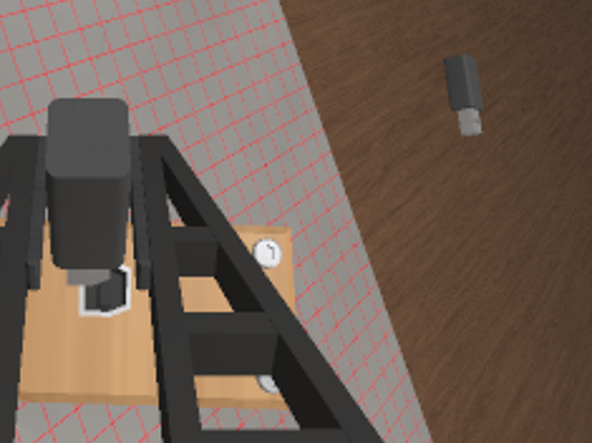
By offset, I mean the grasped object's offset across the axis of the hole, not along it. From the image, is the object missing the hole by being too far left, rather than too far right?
Yes
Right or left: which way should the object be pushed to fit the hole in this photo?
It should be pushed to the right.
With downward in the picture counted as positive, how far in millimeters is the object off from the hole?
-3.3 mm
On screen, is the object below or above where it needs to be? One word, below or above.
above
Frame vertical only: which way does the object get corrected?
Toward the bottom
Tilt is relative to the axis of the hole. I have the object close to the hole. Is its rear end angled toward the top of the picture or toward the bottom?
Top
